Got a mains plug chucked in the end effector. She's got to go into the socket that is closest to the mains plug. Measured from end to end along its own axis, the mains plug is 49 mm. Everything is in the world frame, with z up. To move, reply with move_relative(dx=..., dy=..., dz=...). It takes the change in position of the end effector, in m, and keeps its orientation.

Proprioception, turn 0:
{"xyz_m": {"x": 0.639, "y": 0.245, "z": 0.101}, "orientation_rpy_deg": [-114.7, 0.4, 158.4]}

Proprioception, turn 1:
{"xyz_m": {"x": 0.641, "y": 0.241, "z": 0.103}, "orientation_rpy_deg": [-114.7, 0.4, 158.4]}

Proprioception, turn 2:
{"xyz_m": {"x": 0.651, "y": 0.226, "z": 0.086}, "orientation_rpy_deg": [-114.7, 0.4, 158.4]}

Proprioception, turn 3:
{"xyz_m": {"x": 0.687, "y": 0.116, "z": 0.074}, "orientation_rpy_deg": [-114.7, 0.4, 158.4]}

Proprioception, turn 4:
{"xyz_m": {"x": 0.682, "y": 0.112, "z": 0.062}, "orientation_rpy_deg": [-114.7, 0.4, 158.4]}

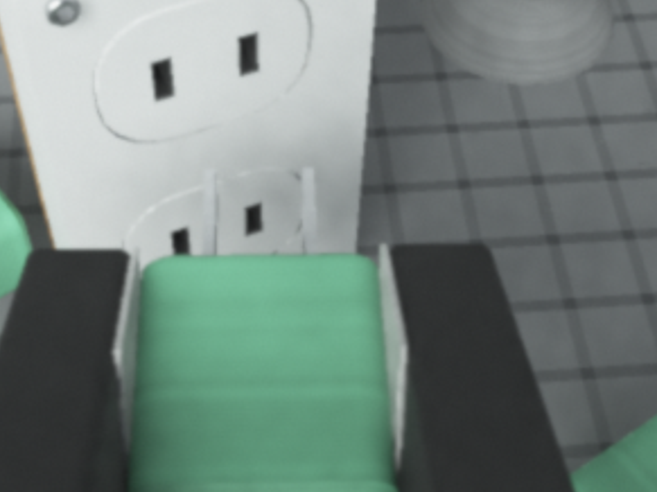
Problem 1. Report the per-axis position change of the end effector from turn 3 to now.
{"x": -0.005, "y": -0.004, "z": -0.012}
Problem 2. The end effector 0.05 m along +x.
move_relative(dx=0.050, dy=0.000, dz=0.000)
